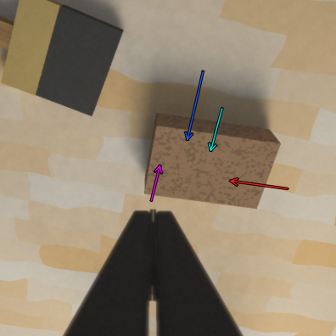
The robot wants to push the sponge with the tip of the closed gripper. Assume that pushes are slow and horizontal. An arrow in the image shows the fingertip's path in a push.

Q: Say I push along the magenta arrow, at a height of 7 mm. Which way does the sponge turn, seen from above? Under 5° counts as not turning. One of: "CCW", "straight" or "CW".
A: CW

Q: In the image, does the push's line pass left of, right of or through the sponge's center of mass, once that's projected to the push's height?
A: Left of it

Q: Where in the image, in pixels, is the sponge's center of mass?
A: (207, 161)

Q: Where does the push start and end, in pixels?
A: From (151, 200) to (159, 165)
